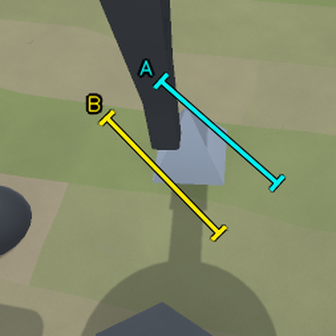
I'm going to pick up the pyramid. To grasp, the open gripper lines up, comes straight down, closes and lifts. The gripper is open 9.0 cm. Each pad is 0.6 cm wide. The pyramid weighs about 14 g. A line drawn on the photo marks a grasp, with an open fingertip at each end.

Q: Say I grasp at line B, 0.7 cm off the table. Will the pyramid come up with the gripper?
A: No
